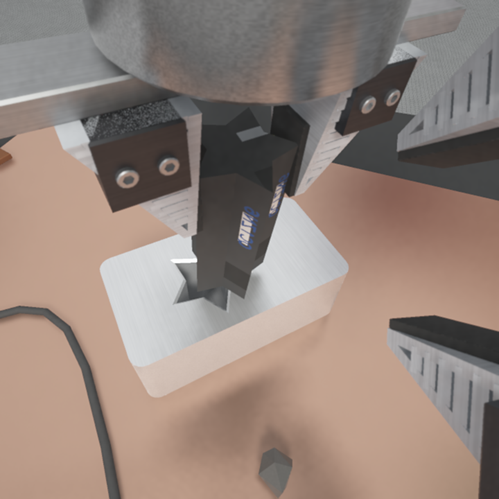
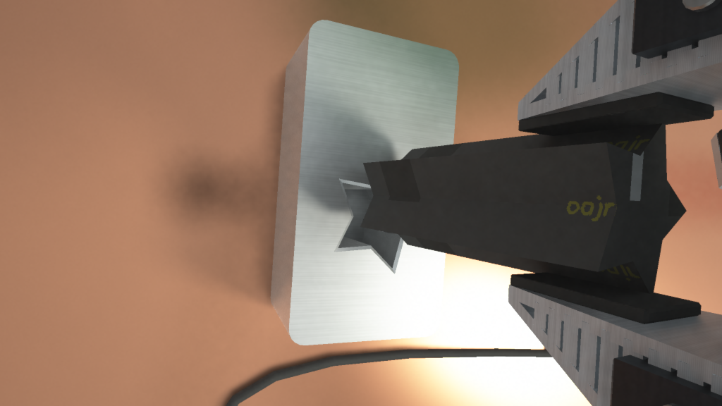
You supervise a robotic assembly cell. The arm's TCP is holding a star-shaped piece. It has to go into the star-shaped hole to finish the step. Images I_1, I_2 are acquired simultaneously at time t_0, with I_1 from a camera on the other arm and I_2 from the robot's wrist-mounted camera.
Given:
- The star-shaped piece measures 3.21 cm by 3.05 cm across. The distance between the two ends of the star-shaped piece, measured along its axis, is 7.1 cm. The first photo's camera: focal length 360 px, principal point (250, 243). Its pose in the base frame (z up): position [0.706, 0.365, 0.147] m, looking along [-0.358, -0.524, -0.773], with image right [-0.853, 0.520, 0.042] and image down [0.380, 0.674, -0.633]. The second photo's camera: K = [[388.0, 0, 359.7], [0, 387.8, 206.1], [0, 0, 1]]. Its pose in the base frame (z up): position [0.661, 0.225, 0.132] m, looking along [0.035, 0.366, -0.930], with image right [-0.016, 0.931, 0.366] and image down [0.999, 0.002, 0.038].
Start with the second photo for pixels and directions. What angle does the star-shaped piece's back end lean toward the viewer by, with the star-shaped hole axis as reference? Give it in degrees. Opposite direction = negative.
-10
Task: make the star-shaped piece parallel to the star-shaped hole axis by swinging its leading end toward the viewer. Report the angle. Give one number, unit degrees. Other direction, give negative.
-10
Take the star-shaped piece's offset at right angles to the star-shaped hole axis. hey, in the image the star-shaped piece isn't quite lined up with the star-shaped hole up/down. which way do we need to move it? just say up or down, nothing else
down
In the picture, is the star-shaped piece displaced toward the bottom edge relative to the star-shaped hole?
No
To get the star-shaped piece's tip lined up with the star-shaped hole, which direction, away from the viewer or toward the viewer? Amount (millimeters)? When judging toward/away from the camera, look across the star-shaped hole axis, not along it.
2.0 mm toward
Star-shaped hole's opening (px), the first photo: (208, 276)
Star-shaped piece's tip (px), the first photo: (225, 266)
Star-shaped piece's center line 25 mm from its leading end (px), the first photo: (229, 237)
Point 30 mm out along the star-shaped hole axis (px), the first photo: (205, 232)
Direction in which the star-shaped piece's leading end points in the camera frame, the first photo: [-0.12, 0.51, 0.85]
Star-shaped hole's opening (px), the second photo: (382, 217)
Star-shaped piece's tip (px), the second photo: (397, 196)
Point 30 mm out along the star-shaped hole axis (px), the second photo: (429, 225)
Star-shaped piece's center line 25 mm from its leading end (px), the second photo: (451, 199)
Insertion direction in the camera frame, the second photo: [-0.37, -0.04, 0.93]
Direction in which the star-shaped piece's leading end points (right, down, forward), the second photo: [-0.51, -0.05, 0.86]
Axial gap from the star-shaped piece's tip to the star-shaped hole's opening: 5.6 mm
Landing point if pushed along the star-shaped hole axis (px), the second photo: (389, 196)
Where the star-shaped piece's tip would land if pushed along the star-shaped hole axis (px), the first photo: (225, 274)
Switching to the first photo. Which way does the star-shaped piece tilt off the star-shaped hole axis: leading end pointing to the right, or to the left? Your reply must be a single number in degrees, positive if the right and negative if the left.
-3
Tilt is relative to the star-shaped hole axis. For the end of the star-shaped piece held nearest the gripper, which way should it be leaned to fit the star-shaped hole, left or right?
left
